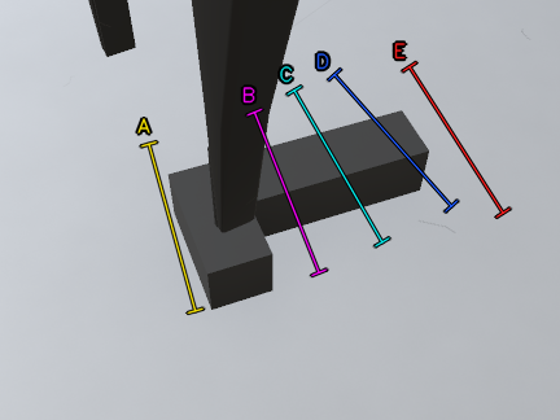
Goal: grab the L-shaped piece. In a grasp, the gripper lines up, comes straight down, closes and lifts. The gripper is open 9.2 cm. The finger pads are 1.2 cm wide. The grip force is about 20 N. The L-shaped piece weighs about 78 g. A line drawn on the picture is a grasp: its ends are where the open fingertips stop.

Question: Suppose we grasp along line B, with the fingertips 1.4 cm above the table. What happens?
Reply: It's held firmly, and lifts cleanly.
